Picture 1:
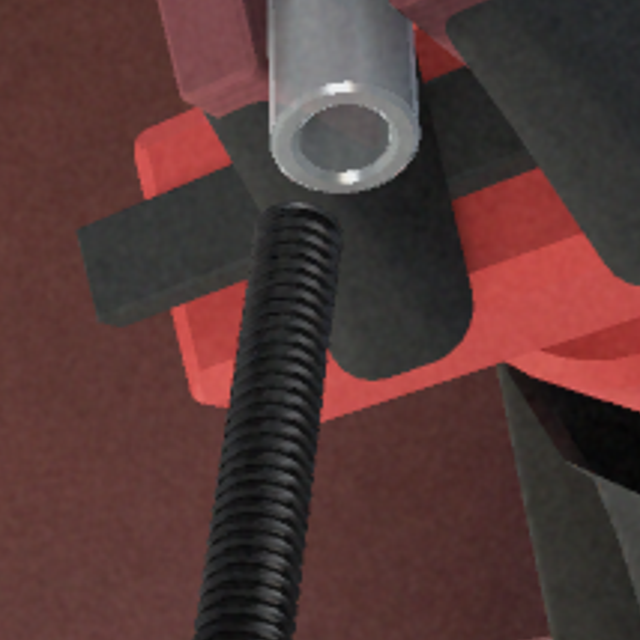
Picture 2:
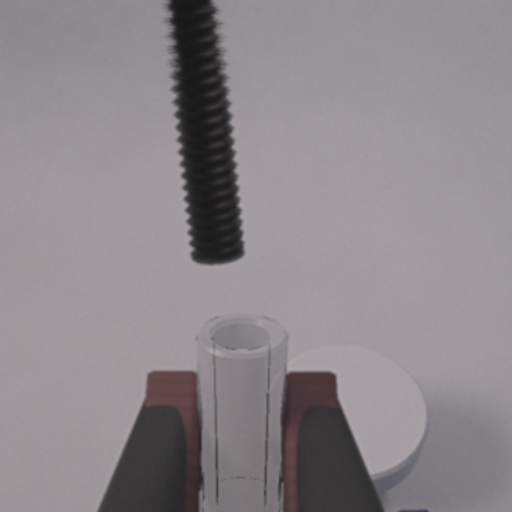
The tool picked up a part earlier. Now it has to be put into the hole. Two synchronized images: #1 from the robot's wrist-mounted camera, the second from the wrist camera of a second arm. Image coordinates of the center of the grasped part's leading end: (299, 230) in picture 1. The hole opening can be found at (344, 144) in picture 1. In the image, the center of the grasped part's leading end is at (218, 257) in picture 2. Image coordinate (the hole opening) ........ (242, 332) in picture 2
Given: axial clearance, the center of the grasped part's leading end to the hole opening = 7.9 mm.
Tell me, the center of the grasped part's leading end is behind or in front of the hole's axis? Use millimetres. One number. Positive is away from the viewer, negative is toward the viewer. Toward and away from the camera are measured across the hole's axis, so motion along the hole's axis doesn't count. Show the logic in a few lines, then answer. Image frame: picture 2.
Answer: Picture 2: tip at (218, 257), hole at (242, 332)
Picture 1: tip at (299, 230), hole at (344, 144)
Let g be the gap along the axis, d the offset away from picture 2's camera, and s the offset to the right in picture 2
s ≈ -2.5 mm
In picture 2 it looks 8.0 mm out along the axis: 0.88 g + 0.47 d + 0.01 s = 8.0
In picture 1 it looks 5.1 mm out along the axis: 0.72 g - 0.62 d - 0.29 s = 5.1
Solving: g = 8.0 mm, d = 2.2 mm
Answer: 2.2
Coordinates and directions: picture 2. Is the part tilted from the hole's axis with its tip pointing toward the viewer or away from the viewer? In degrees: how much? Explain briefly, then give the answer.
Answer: If it were straight, the part would be seen about 67° from end-on
It's seen about 73° from end-on
Its rear end leans 73 - 67 = 6° away from the viewer, so its tip points toward the viewer
Answer: 6° toward
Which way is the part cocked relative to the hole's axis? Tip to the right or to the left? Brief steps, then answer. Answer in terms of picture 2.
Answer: Tip at (218, 257)
20 mm back along its center line: (196, 50)
If it were straight, that would be at (215, 51)
The difference has a component of 19.6 px to the left
At about 10.79 px/mm, that's 19.6 / 10.79 = 1.8 mm
Its rear end leans asin(1.8 / 20) = 5° that way, so its tip points to the right
Answer: right
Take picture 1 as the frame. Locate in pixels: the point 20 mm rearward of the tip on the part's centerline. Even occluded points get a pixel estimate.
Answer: (265, 480)
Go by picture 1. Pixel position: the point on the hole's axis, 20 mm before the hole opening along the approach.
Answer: (355, 388)
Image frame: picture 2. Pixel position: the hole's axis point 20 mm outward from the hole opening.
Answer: (242, 146)
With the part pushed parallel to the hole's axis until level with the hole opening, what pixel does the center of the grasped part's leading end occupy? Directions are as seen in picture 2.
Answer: (219, 323)
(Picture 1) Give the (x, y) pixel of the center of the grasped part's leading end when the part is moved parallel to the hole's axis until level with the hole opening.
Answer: (296, 138)
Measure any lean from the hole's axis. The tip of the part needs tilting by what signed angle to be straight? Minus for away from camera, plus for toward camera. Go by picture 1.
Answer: +3°
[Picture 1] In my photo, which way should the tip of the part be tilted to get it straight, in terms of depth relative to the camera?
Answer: Toward the camera
